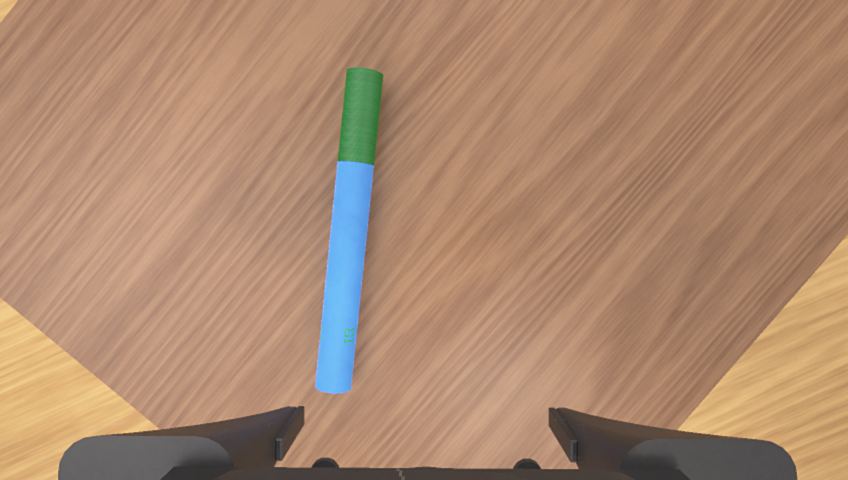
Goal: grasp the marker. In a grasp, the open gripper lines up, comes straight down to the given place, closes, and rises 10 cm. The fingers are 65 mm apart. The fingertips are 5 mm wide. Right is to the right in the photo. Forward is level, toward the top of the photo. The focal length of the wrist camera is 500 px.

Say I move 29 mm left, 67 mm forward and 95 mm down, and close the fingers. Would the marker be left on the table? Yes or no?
No
